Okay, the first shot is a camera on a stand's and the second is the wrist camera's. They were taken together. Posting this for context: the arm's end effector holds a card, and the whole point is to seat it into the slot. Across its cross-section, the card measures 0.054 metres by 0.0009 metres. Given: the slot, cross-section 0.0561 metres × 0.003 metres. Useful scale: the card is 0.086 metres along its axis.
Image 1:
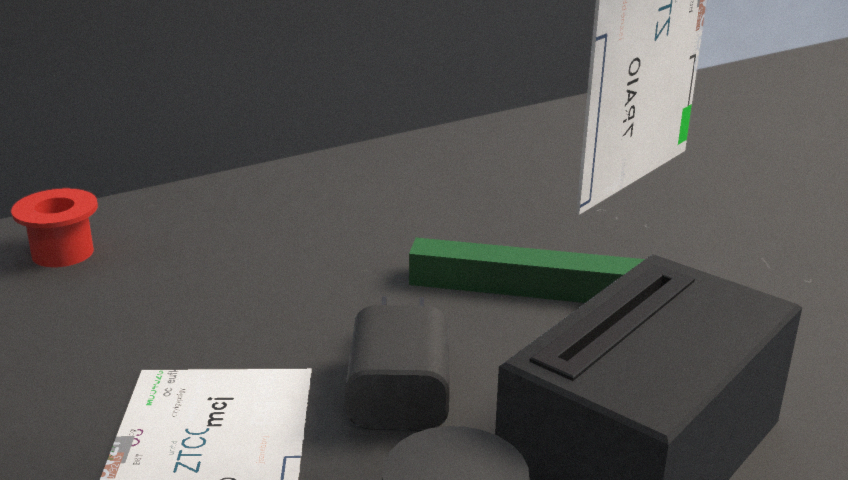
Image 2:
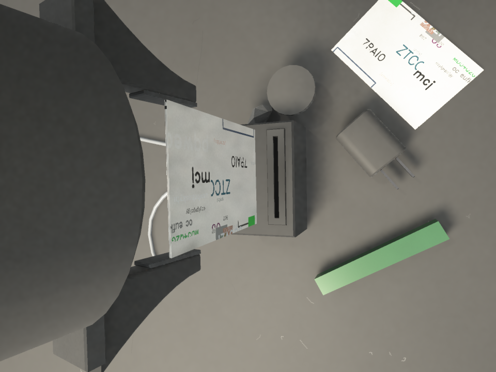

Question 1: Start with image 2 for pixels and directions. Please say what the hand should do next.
It's lined up and straight, so slide it straight in.

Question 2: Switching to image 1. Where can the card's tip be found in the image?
(634, 180)

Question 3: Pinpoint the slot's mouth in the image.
(618, 314)

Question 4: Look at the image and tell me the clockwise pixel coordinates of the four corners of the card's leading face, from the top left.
(579, 212), (679, 152), (682, 152), (582, 213)

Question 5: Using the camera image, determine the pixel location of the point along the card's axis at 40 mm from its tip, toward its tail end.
(653, 25)

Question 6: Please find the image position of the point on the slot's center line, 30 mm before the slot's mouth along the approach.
(629, 215)

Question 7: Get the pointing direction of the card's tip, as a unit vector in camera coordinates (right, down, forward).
[-0.02, 0.89, 0.45]

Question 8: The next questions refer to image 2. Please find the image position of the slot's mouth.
(276, 177)

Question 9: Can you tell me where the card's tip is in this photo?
(255, 176)

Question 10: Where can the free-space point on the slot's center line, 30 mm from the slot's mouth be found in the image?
(261, 177)

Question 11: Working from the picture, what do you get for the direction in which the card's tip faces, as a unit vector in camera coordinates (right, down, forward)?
[0.37, -0.04, 0.93]

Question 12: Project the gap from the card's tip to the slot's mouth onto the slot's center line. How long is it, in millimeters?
40 mm

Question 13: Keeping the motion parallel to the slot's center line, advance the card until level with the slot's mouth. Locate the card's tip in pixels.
(275, 176)

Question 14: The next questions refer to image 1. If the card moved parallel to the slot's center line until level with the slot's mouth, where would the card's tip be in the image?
(618, 315)

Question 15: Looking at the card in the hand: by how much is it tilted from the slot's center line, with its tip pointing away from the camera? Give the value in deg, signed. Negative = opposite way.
0
